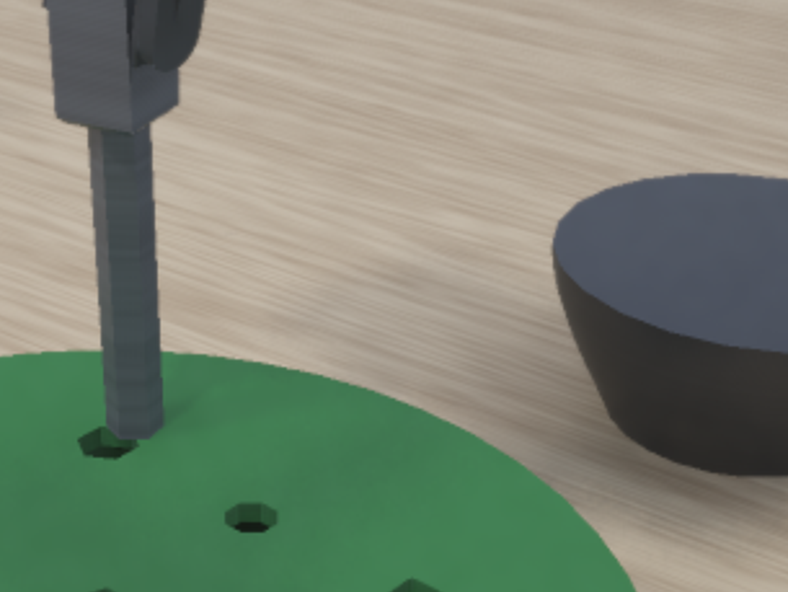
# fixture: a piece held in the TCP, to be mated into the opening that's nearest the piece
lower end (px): (135, 426)
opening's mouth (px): (108, 442)
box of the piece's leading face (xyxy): [108, 413, 162, 439]
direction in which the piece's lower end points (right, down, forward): [0.01, 0.84, 0.54]

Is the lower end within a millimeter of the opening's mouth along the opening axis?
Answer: yes
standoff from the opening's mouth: 0.2 mm
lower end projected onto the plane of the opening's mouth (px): (135, 427)

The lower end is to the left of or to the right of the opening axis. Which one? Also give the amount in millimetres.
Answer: right, 4.6 mm

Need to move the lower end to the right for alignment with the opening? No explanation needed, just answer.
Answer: no

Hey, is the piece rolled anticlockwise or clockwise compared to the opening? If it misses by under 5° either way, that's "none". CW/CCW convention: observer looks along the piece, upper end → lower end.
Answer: anticlockwise

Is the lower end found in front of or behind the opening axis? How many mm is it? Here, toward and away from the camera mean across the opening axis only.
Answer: behind, 4.4 mm

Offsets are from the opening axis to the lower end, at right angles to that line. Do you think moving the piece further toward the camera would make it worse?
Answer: No

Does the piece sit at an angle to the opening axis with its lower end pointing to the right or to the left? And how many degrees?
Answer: right, 1°
